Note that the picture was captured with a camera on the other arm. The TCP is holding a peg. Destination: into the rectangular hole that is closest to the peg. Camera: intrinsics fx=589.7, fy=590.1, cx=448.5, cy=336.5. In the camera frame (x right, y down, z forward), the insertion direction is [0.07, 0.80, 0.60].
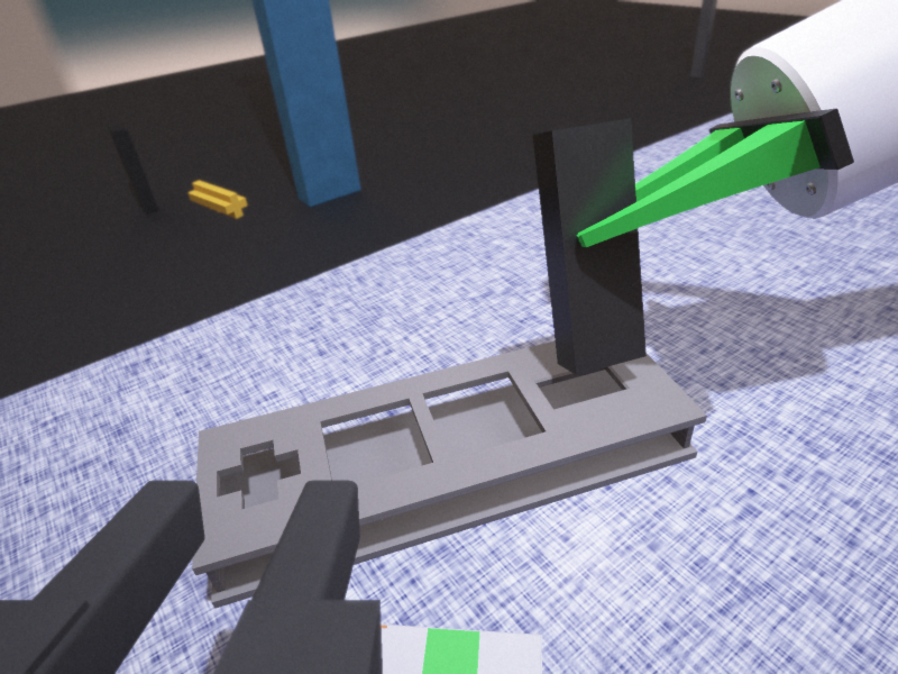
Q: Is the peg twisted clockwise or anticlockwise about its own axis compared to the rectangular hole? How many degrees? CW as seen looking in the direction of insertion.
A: 2° anticlockwise

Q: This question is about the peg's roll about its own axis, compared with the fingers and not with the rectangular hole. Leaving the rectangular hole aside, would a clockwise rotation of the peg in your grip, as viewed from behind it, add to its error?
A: No

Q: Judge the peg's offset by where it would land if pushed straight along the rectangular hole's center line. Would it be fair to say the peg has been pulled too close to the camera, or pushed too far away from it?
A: pushed

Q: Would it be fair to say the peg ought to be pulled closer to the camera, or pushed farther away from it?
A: pulled

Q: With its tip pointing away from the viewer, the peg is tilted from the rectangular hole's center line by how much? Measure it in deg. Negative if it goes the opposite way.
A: -18

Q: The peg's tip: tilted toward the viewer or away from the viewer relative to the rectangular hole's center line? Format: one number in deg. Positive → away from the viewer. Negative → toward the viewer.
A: -18

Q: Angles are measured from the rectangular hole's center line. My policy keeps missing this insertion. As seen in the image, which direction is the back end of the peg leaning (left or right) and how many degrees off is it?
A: Left, 10 degrees

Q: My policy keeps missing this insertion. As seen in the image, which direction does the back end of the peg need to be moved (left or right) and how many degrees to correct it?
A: Right, 10 degrees

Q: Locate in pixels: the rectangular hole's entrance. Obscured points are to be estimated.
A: (581, 384)

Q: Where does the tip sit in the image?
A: (601, 360)

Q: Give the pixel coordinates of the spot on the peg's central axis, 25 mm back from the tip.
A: (596, 308)

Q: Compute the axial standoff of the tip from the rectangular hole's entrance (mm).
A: 12.5

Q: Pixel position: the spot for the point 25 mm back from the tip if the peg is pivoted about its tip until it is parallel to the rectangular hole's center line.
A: (606, 315)

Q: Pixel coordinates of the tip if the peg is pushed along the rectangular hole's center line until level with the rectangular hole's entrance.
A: (599, 380)
